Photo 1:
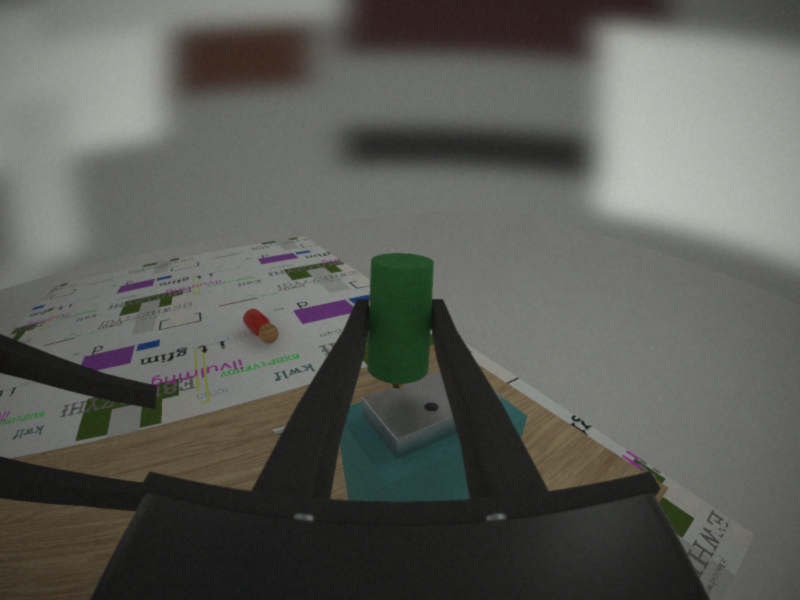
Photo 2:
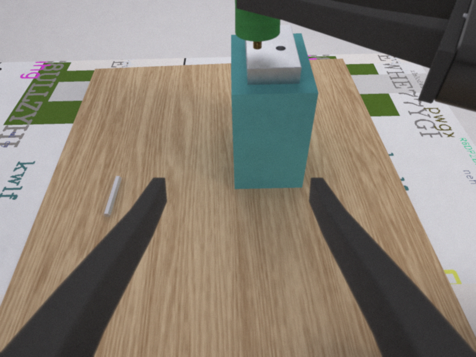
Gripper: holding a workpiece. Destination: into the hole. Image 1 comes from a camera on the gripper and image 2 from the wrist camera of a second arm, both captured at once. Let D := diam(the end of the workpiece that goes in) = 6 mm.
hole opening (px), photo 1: [431, 406]
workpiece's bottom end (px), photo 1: [397, 385]
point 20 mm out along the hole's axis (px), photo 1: [433, 372]
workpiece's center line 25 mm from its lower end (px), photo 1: [399, 339]
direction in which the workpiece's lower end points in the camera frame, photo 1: [-0.04, 0.93, 0.36]
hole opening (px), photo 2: [280, 48]
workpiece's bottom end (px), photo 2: [257, 47]
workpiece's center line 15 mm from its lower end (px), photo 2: [257, 24]
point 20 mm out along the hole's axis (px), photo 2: [282, 19]
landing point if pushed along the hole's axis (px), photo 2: [257, 55]
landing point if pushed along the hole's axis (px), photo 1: [397, 394]
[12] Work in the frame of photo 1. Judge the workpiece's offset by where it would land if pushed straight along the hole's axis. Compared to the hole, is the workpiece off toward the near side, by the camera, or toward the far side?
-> Toward the far side, 9 mm.
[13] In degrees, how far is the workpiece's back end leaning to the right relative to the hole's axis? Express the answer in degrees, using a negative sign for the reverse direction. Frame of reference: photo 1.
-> 2.1
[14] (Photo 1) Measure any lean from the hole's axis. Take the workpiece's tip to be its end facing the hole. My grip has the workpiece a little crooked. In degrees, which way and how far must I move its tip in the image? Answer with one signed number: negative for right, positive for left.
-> -2.1°
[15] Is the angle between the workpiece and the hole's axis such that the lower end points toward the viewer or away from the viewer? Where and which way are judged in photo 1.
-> toward
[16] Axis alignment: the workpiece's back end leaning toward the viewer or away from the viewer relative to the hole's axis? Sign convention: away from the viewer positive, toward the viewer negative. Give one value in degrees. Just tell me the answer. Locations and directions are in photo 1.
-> 2.0
